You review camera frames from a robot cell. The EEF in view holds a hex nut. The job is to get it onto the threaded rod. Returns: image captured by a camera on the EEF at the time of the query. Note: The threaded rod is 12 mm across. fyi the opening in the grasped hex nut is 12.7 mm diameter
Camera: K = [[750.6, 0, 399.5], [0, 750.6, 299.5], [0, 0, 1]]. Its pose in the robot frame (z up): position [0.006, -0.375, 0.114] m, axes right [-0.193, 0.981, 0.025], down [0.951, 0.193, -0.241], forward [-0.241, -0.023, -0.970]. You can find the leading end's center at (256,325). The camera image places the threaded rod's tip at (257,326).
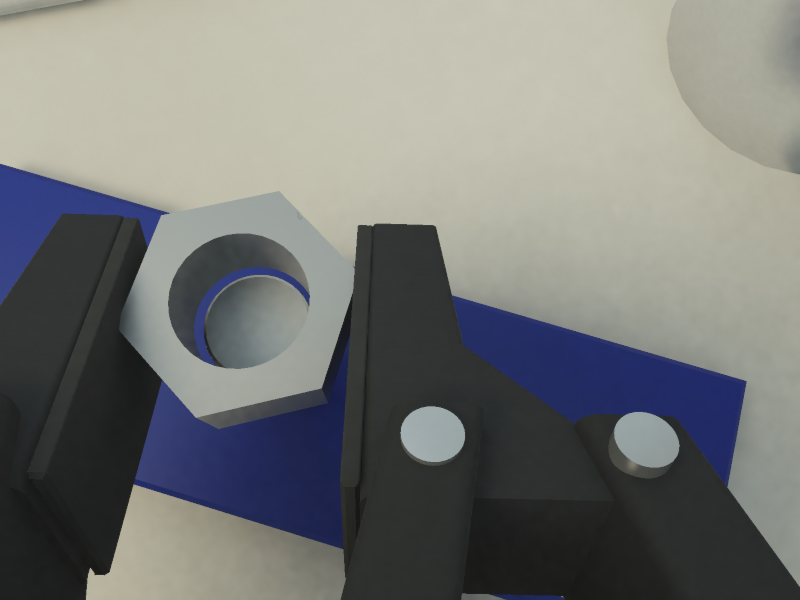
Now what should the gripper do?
It's lined up and straight, so slide it straight on.
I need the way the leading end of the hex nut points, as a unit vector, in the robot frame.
[0.03, -0.01, -1.00]
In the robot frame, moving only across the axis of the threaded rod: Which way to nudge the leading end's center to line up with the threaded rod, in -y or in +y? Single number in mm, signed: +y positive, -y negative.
-0.2
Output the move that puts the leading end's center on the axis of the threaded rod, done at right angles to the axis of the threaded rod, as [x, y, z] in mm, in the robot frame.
[-0.2, -0.2, 0.0]
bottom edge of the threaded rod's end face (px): (255,380)
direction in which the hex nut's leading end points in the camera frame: [-0.03, 0.26, 0.96]
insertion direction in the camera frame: [-0.02, 0.24, 0.97]
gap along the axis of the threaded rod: 1.6 mm
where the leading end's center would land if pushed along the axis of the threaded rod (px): (258,328)
